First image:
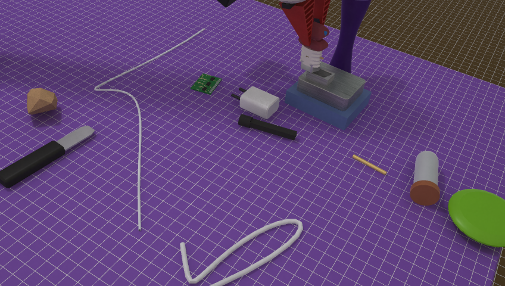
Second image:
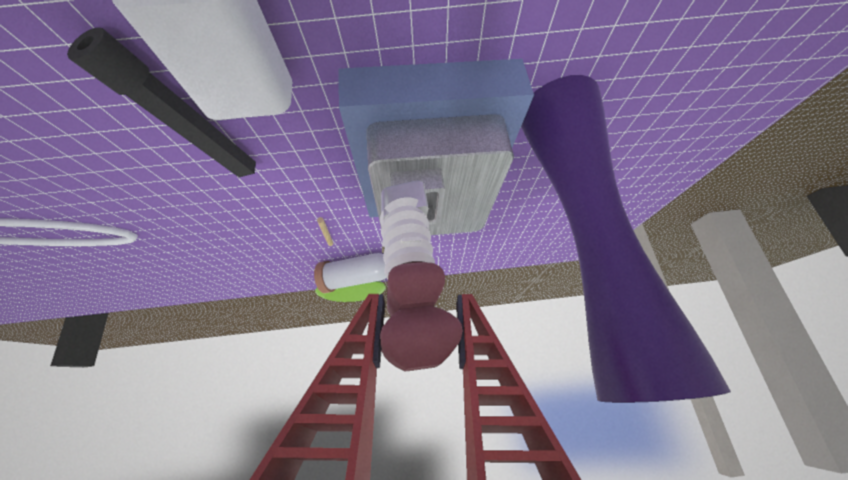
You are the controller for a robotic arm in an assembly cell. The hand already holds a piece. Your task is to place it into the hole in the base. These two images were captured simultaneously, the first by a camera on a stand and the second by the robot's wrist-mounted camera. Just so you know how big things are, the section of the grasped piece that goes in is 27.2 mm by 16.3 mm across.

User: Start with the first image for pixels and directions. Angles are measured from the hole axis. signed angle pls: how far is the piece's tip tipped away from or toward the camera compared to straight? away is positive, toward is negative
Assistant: -2.0°

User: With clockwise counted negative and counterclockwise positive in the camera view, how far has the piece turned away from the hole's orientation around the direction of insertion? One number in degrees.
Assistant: -5.2°

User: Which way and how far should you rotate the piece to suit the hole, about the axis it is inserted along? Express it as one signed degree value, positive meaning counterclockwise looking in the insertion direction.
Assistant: +5.2°

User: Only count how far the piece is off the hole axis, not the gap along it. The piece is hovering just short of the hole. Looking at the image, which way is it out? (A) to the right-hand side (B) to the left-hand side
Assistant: B

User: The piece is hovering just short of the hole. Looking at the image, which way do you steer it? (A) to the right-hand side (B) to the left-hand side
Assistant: A
